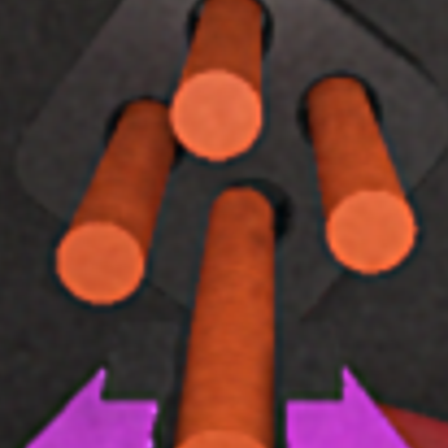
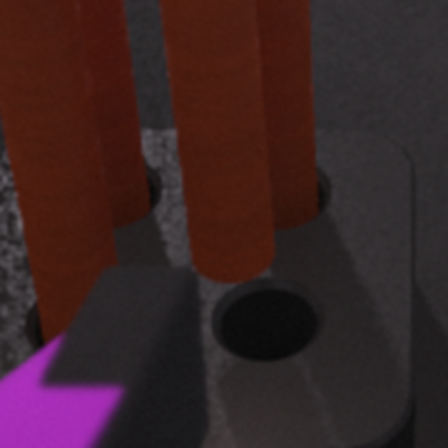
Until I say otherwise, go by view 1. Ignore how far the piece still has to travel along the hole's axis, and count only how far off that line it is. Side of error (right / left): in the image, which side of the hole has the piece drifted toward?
Left
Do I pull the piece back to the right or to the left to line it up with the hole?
right
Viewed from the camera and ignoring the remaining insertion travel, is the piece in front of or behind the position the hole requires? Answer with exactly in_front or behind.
in_front
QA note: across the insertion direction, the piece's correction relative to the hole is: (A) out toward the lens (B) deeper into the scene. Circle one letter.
B
